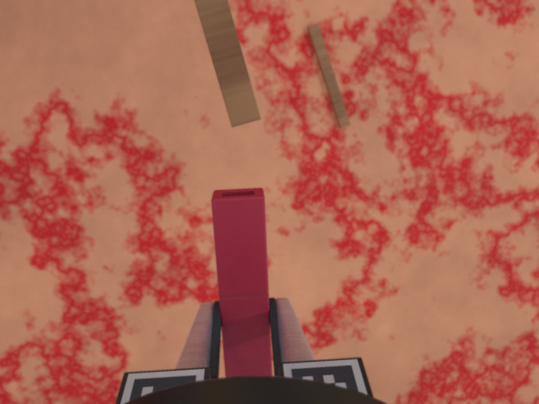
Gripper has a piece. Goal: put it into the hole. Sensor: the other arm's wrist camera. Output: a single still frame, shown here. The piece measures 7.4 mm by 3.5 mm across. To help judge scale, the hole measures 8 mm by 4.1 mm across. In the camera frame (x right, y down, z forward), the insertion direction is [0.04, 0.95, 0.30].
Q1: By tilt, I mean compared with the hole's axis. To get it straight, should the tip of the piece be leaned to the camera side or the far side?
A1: Lean it 6° to the far side.

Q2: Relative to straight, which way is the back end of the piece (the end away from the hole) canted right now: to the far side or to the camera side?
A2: Far side

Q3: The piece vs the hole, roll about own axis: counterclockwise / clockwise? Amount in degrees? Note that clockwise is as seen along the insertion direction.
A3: Clockwise, 1°

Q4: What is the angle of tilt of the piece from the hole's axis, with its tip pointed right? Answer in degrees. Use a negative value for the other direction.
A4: 13

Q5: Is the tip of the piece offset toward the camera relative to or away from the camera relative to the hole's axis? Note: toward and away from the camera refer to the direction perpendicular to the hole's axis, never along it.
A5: Away

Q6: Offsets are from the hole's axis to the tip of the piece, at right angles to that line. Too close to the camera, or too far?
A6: Too far.
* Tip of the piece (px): [246, 123]
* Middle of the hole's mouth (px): [238, 193]
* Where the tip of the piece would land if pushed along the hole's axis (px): [250, 185]
